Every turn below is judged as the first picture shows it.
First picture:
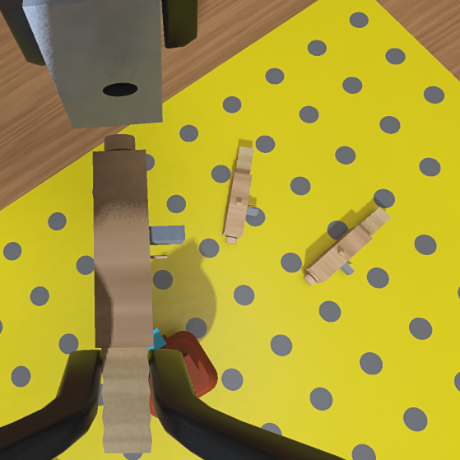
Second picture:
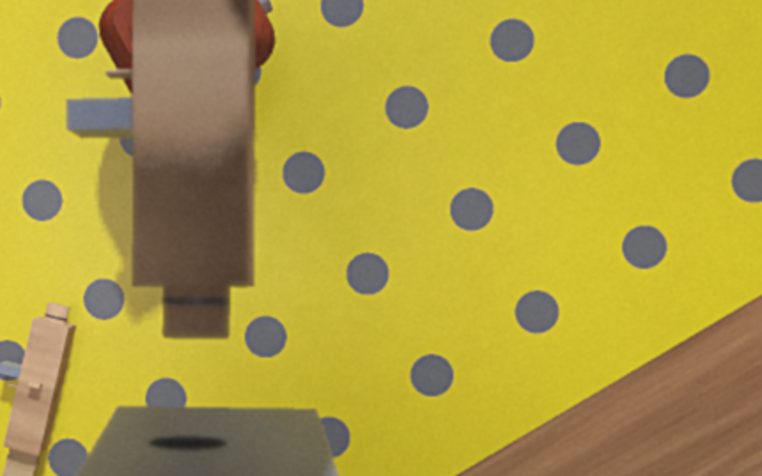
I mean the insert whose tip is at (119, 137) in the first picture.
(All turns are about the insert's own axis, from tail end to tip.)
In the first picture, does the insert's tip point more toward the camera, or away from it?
Away
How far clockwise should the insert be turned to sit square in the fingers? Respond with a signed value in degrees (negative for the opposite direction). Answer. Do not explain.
1
